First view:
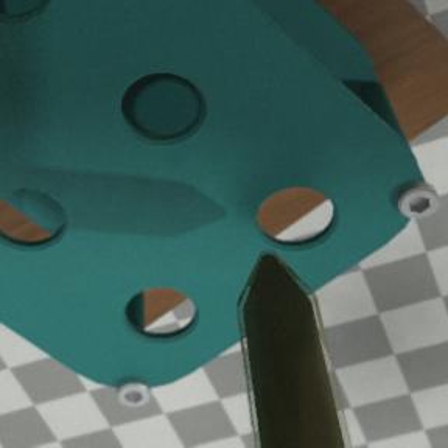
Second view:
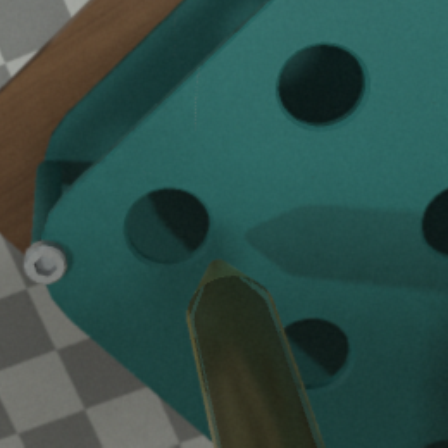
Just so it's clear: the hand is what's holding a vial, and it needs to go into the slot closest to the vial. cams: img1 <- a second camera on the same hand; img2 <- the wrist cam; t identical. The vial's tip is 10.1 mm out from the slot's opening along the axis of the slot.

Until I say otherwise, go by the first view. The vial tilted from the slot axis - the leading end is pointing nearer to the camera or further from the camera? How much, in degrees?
Further, 3 degrees
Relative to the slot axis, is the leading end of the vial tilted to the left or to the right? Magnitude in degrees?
0 degrees
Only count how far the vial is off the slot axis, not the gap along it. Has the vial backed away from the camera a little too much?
No
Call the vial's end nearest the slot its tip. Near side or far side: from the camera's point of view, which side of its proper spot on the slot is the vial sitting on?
Near side
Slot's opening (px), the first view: (296, 219)
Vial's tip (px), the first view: (268, 257)
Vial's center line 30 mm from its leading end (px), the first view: (295, 410)
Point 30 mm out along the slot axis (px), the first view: (330, 361)
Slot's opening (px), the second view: (169, 228)
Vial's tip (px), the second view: (218, 268)
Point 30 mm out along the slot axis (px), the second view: (191, 343)
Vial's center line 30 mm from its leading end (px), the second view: (258, 410)
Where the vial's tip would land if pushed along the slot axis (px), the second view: (208, 234)
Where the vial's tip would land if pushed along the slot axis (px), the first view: (260, 215)
